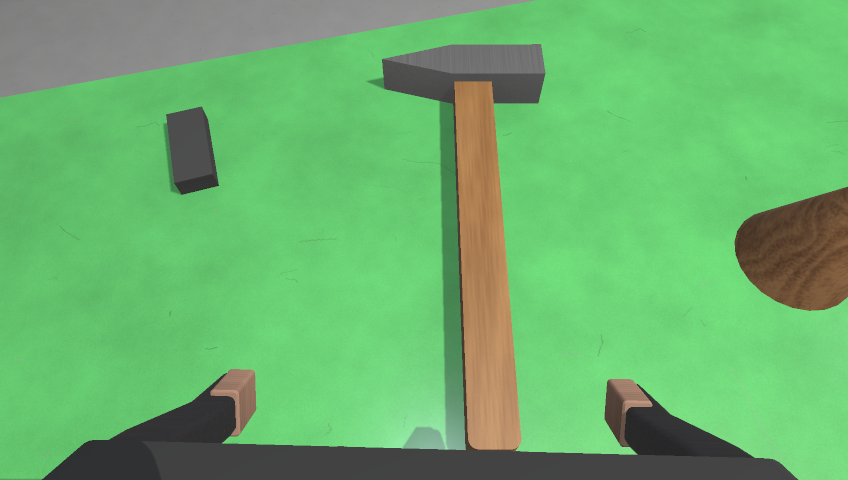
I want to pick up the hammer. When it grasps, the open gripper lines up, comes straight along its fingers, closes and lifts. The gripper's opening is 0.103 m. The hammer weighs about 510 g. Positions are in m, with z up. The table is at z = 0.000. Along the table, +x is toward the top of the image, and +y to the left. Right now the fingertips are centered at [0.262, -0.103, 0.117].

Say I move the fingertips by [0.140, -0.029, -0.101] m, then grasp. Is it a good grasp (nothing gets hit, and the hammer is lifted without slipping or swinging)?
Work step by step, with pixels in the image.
Open fingertips: [388, 195] and [570, 199]
Their height above the table: 0.016 m
Way in: clear.
The fingers overlap it by 0.009 m from their tips.
Width at the pads: 0.023 m
Once gripped, the pads press on it head-on.
Weight: about 510 g
Center of mass: [477, 92]
That's more twist than the pads can resist.
Answer: No.
